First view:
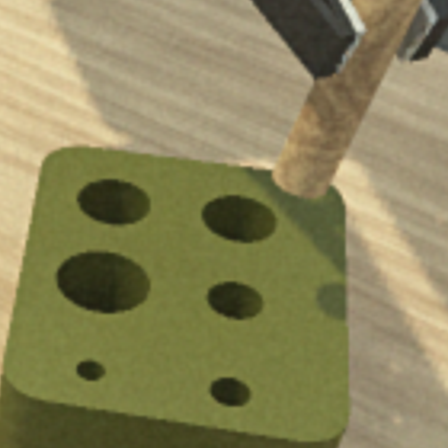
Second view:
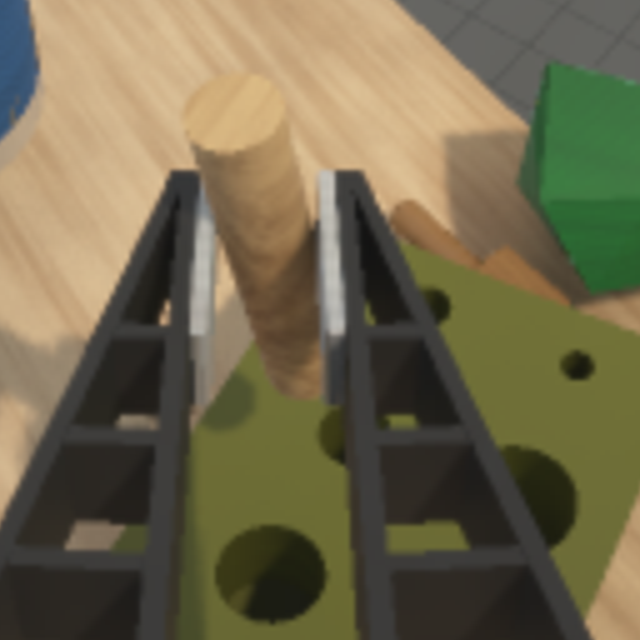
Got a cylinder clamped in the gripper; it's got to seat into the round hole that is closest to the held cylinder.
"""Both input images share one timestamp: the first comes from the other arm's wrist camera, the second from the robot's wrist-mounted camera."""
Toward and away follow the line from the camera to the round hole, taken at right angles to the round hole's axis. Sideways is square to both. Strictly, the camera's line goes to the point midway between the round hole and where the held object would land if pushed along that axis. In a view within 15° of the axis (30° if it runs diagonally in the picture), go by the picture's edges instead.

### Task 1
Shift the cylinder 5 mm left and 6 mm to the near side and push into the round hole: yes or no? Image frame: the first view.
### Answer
No. Tilt the cylinder's rear end 7 degrees left and 6 degrees to the near side, pivoting on its leading end. Then make that move, and push it straight in.
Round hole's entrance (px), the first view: (235, 300)
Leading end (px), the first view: (299, 181)
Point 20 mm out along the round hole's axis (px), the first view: (260, 214)
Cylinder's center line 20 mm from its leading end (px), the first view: (348, 80)
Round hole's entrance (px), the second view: (355, 433)
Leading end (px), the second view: (305, 365)
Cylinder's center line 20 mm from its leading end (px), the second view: (280, 280)
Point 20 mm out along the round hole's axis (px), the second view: (363, 366)
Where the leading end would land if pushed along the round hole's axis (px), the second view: (301, 447)
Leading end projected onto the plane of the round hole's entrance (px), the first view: (266, 285)
